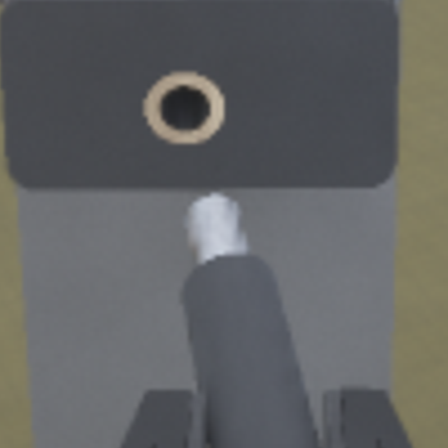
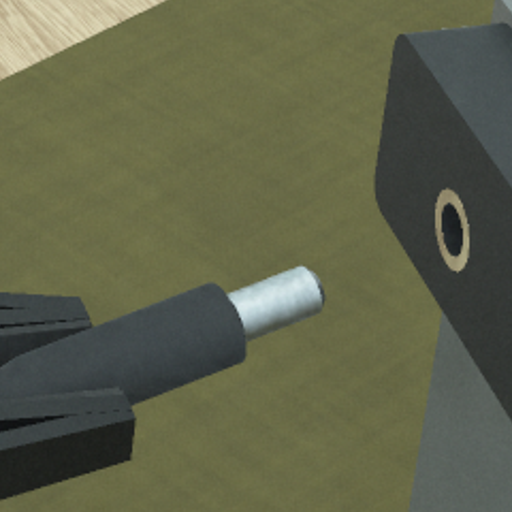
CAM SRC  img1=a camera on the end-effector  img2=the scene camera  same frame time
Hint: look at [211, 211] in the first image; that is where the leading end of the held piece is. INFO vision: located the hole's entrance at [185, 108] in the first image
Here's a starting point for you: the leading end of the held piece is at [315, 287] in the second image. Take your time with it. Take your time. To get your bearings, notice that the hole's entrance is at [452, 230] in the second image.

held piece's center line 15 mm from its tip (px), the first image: [236, 321]
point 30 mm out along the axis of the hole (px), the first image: [167, 269]
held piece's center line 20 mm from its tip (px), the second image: [149, 351]
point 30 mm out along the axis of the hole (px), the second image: [187, 262]
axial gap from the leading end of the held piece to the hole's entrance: 16.6 mm
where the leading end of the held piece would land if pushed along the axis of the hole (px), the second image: [461, 269]
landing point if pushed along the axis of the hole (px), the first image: [216, 129]

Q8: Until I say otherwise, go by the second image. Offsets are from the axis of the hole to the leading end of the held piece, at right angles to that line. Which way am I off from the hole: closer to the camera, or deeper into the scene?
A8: Closer to the camera.

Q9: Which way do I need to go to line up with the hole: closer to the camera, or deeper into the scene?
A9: Deeper into the scene.

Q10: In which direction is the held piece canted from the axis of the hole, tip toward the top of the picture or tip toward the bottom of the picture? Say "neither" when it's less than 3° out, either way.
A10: up

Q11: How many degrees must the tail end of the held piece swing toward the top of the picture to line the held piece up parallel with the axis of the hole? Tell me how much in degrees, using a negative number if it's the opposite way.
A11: 13.3

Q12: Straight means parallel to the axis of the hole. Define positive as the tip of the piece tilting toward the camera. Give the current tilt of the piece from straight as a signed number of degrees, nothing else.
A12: -2.9

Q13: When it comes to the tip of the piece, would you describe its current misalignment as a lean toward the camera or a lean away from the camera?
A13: Away
